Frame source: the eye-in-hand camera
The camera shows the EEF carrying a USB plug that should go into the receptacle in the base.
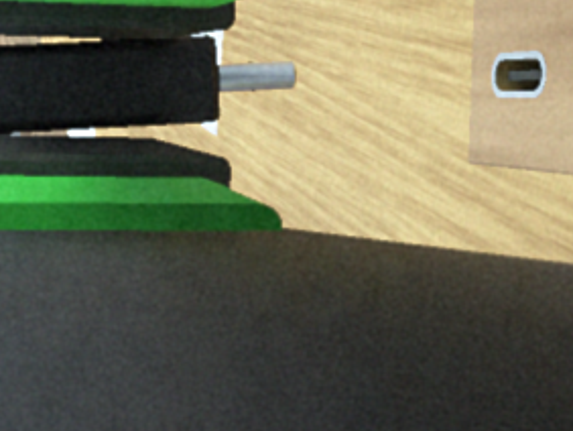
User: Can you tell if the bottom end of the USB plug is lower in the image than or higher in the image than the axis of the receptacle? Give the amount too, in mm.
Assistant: Lower, 0.5 mm

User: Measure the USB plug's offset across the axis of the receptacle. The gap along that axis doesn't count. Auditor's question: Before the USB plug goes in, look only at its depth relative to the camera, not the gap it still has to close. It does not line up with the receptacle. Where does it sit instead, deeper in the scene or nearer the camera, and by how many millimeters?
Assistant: Deeper in the scene, 13.2 mm

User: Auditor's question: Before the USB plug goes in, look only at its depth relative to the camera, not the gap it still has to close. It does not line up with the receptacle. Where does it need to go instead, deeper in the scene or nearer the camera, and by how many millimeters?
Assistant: Nearer the camera, 13.2 mm

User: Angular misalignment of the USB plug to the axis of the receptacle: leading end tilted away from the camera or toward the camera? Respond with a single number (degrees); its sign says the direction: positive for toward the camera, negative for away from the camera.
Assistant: 10

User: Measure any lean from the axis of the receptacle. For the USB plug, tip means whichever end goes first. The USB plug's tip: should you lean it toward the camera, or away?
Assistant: away

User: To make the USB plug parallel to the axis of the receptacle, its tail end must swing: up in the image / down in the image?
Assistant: Up

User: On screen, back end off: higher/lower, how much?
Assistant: Lower, 5°

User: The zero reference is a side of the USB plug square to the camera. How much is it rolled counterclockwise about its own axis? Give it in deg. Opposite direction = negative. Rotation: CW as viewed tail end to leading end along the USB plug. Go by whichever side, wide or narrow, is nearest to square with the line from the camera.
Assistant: -1

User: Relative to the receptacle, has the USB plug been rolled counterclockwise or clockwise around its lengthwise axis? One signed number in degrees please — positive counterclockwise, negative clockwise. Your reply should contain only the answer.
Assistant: -1
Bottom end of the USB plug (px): [290, 74]
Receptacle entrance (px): [518, 74]
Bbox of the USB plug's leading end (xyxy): [284, 60, 297, 88]
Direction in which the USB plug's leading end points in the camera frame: [1.00, -0.06, 0.07]
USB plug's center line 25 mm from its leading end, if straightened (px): [14, 66]
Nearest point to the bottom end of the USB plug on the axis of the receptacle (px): [340, 69]
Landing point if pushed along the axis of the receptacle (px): [451, 79]
